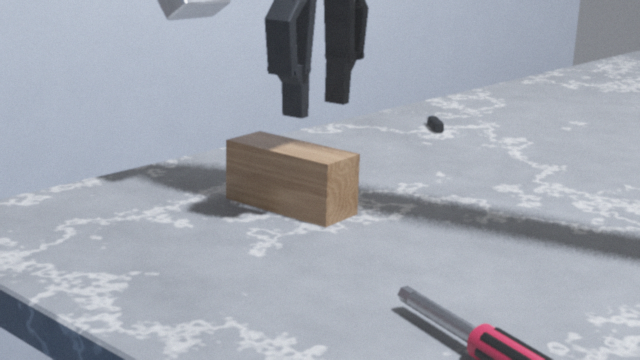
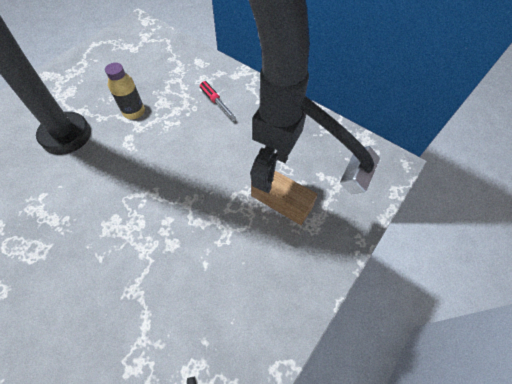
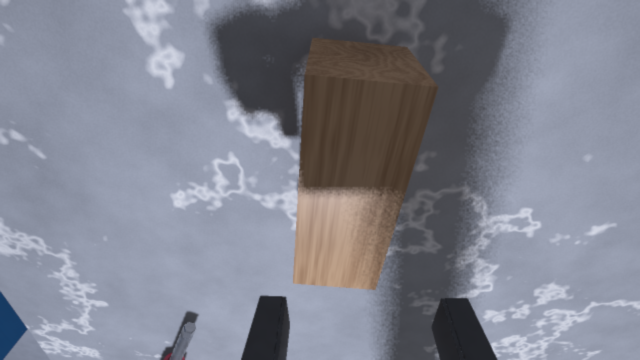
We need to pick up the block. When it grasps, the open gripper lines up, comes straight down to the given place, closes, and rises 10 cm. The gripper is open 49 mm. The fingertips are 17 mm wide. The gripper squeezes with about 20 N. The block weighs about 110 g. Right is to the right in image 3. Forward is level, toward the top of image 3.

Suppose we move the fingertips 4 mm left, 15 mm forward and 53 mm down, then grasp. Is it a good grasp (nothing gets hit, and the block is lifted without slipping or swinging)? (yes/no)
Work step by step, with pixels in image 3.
Open fingertips: (289, 182) and (400, 182)
Their height above the table: 25 mm
Way in: clear.
The fingers overlap it by 22 mm from their tips.
Width at the pads: 40 mm
Once gripped, the pads press on it about 5° from head-on.
Weight: about 110 g
Center of mass: (346, 172), 4 mm horizontally from the middle of where it's gripped
The pads can hold that.
Answer: yes
